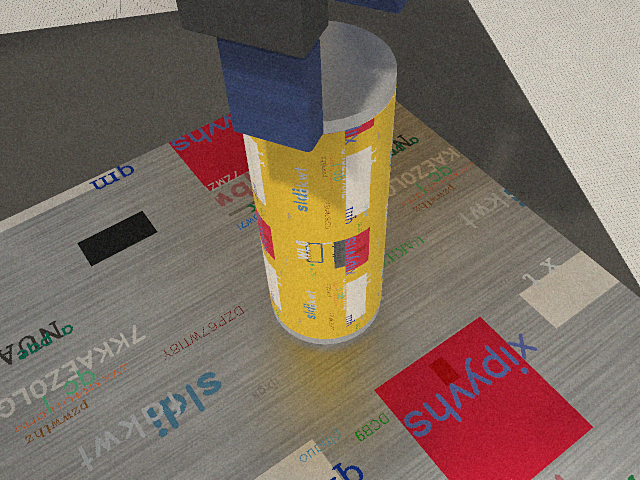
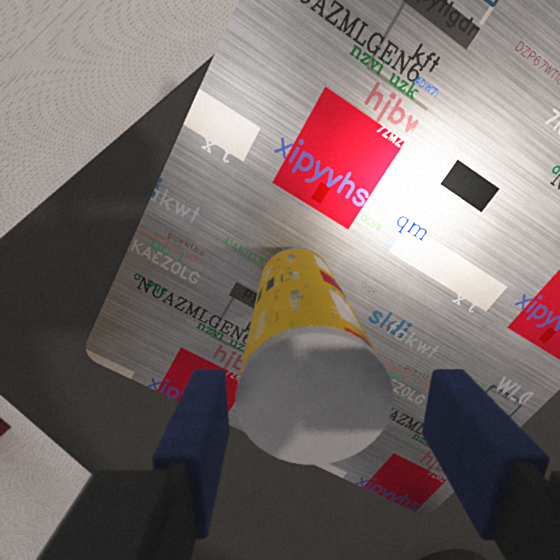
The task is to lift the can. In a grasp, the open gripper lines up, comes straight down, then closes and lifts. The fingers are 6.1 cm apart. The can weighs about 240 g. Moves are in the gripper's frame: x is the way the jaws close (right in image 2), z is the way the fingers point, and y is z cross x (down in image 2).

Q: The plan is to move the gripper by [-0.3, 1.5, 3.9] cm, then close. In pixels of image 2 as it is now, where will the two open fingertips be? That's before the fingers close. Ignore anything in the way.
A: [237, 370] and [374, 370]

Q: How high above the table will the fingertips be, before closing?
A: 10.1 cm

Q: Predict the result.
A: It's held firmly, and lifts cleanly.

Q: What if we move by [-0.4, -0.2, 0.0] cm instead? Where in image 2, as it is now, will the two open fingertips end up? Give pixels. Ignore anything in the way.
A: [213, 397] and [412, 397]

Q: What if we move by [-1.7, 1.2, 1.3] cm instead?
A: [189, 406] and [357, 406]
